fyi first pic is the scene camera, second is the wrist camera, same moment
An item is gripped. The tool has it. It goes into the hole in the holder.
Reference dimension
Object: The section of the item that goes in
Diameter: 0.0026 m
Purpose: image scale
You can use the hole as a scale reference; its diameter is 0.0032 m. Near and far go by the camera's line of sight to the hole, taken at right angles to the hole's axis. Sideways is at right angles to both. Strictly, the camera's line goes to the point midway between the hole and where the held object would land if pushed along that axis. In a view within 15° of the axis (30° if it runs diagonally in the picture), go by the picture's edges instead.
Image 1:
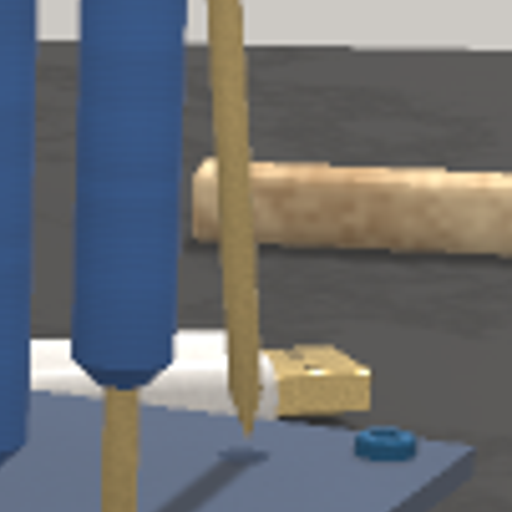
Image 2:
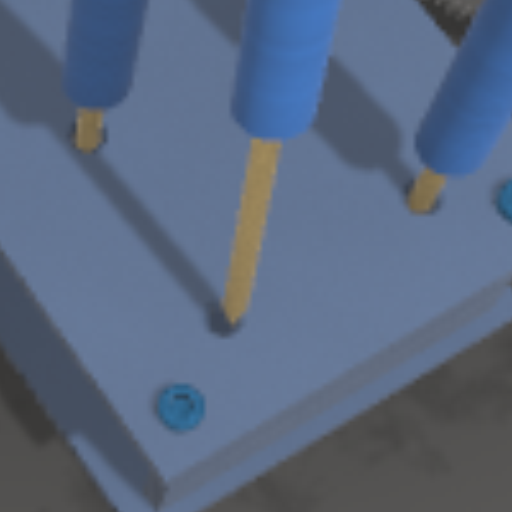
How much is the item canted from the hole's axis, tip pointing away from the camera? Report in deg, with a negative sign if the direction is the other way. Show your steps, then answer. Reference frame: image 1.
If it were straight, the item would be seen about 75° from end-on
It's seen about 69° from end-on
Its rear end leans 75 - 69 = 6° closer to the camera, so its tip points farther from the camera
Answer: 6

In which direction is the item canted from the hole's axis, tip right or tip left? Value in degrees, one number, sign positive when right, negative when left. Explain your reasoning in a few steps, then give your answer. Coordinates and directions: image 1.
Tip at [248, 437]
30 mm back along its center line: [227, 55]
If it were straight, that would be at [263, 44]
The difference has a component of 36.2 px left
At about 13.62 px/mm, that's 36.2 / 13.62 = 2.7 mm
Its rear end leans asin(2.7 / 30) = 5° that way, so its tip points right
Answer: 5

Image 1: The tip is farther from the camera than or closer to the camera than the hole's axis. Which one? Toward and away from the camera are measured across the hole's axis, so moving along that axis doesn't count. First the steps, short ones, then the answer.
Image 1: tip at [248, 437], hole at [243, 456]
Image 2: tip at [232, 322], hole at [222, 317]
Let g be the gap along the axis, d the offset away from image 1's camera, and s the offset to the right in image 1
s ≈ 0.3 mm
In image 1 it looks 1.5 mm out along the axis: 0.97 g + 0.26 d = 1.5
In image 2 it looks 1.0 mm across the axis (right is positive): 0.96 d - 0.28 s = 1.0
Solving: g = 1.2 mm, d = 1.1 mm
Answer: farther
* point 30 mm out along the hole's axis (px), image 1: [259, 63]
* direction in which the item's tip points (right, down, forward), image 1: [0.07, 0.92, 0.40]
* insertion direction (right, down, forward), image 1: [-0.02, 0.96, 0.29]
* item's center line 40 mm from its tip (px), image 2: [274, 97]
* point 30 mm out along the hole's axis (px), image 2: [267, 200]
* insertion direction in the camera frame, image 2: [0.09, 0.31, 0.95]
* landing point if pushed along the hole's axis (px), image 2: [230, 326]
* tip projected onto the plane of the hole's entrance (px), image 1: [247, 452]
